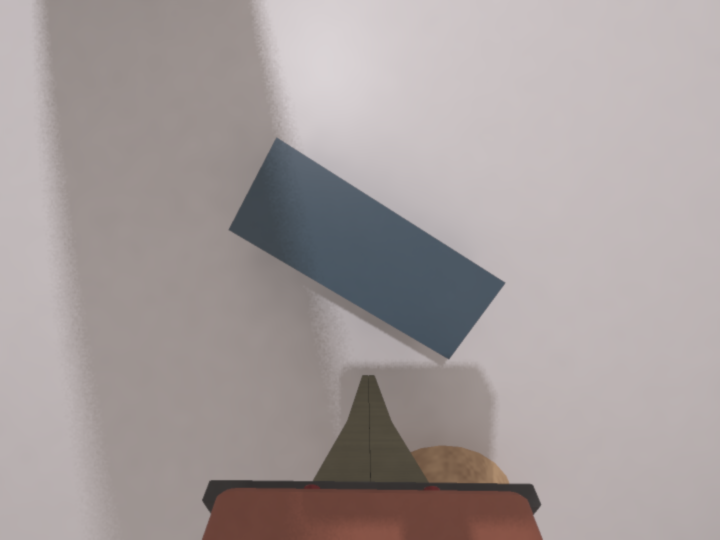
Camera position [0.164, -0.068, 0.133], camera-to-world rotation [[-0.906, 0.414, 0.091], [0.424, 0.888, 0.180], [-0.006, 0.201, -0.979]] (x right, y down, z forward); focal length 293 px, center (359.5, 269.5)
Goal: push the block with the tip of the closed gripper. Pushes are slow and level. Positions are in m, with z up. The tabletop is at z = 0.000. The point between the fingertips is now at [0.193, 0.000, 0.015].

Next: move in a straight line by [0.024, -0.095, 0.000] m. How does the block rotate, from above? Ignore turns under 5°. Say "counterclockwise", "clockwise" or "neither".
neither

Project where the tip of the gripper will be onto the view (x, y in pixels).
[213, 204]

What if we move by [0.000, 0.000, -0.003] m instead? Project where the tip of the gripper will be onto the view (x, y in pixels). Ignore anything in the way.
[368, 375]

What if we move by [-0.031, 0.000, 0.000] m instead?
[433, 351]
